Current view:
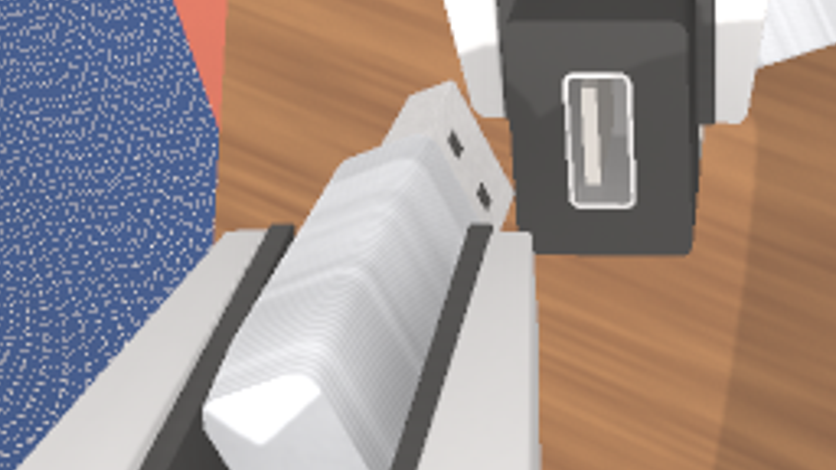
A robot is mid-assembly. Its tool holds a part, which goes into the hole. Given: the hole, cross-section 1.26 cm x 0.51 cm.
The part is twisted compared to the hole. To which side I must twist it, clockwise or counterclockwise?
Clockwise
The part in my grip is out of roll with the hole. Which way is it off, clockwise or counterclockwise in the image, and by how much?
Counterclockwise, by 23°.
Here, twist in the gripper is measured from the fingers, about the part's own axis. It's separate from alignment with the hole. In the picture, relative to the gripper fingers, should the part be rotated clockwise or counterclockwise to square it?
It should be rotated clockwise.
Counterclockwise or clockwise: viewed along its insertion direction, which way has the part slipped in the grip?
It has slipped counterclockwise in the grip.
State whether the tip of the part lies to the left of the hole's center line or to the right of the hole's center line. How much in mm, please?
left, 11 mm
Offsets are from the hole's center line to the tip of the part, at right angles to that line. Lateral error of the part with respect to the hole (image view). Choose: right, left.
Left
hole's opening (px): (600, 141)
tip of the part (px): (462, 144)
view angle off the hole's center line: 31 degrees
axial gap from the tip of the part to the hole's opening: 2 mm
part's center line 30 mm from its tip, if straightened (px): (373, 374)
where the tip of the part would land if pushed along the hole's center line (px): (467, 131)
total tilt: 2 degrees
